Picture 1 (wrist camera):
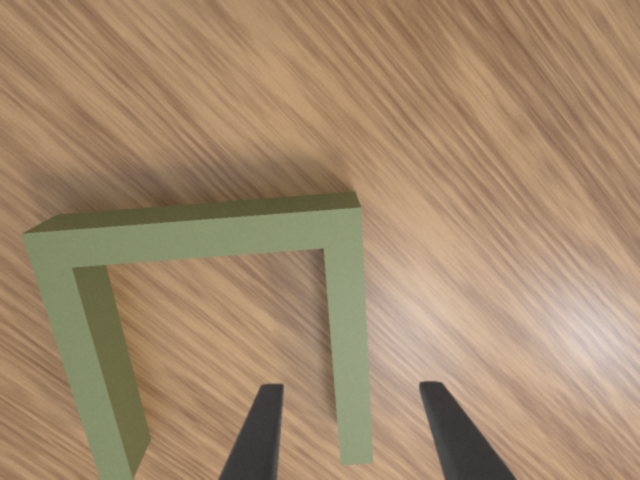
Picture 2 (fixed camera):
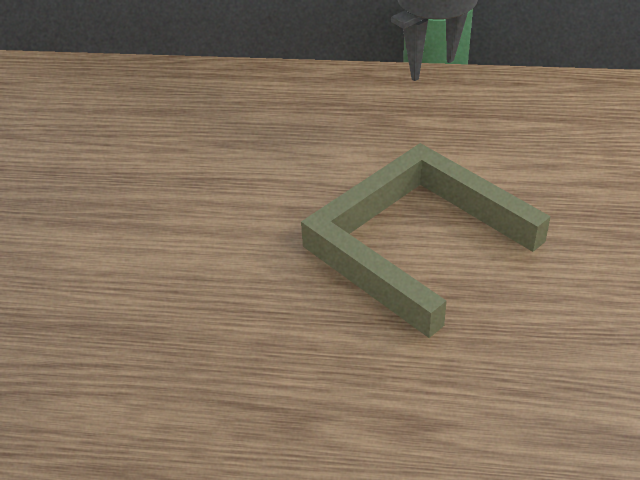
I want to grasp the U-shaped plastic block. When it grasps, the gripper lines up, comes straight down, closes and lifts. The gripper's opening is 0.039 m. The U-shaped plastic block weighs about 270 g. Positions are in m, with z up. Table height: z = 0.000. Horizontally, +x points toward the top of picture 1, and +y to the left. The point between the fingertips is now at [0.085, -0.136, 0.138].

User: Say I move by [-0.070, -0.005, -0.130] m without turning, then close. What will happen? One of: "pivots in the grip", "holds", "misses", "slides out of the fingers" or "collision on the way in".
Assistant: holds

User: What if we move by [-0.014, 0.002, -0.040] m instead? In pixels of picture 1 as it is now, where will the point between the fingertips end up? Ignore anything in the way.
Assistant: [337, 349]
